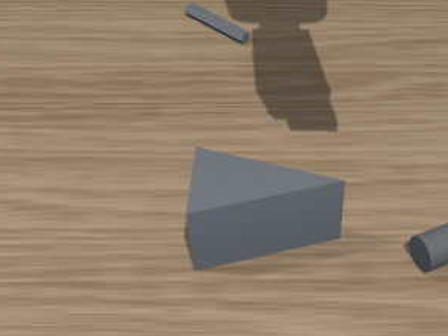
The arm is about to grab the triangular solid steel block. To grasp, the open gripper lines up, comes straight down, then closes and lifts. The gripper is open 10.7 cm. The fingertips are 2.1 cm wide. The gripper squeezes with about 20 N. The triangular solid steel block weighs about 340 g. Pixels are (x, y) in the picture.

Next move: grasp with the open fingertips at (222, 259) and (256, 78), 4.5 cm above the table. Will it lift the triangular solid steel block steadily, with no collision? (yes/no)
no
